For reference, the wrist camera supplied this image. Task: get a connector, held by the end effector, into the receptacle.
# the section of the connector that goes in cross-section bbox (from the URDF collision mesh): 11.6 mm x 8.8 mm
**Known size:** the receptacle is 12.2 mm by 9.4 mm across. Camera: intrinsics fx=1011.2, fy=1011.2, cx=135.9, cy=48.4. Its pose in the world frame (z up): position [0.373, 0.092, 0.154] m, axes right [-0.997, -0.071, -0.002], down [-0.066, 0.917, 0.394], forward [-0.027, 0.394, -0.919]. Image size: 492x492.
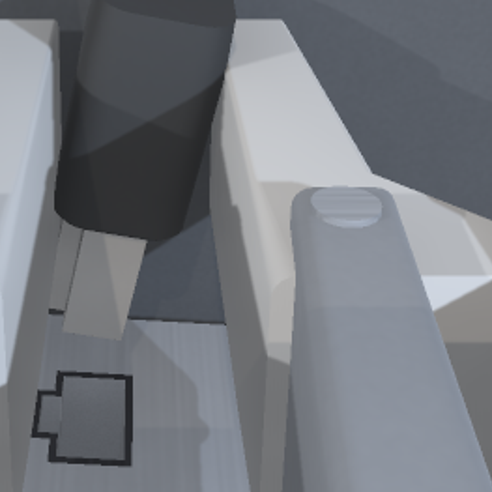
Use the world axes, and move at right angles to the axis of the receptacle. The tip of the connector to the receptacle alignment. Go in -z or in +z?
+z

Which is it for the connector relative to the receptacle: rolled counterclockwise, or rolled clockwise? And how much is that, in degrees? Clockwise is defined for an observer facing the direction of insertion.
0 degrees

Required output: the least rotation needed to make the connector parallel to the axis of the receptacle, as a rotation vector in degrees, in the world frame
[5, 0, 7]

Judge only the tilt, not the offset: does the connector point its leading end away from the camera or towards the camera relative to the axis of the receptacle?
Away

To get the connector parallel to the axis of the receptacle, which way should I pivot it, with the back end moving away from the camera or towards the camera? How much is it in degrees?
Away, 5 degrees

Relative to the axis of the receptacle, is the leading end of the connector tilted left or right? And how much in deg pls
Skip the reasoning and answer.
Left, 7 degrees

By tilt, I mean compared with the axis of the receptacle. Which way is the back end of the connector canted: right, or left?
It's canted right.

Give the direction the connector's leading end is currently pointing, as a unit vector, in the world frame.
[0.13, 0.99, -0.08]

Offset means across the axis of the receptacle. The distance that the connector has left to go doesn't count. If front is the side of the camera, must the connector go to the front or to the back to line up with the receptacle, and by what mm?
To the front, 8.5 mm.

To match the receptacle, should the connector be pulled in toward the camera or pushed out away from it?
Pulled in
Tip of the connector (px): (93, 301)
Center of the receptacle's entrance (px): (92, 416)
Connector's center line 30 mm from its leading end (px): (146, 80)
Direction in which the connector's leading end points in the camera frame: [-0.20, 0.86, 0.46]
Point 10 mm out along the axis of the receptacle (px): (97, 344)
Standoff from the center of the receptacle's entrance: 0.91 cm
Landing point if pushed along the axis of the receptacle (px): (89, 363)
